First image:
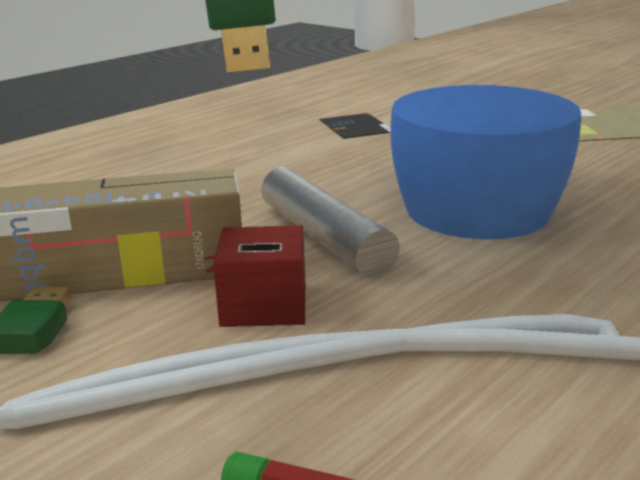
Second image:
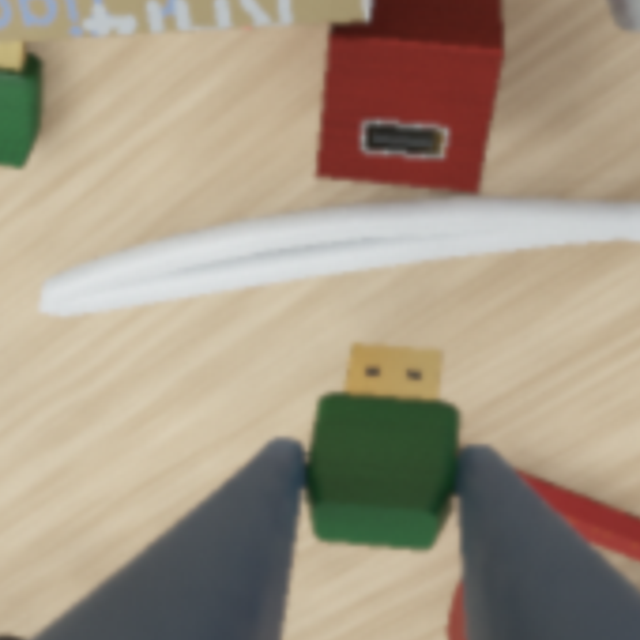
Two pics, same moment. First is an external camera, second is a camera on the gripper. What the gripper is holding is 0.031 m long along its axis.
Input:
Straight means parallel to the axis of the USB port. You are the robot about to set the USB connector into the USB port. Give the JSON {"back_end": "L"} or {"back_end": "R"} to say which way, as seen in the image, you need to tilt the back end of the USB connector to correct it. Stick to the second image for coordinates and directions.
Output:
{"back_end": "R"}
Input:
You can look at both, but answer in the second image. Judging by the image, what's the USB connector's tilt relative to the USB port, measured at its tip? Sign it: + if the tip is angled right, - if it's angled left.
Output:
4°
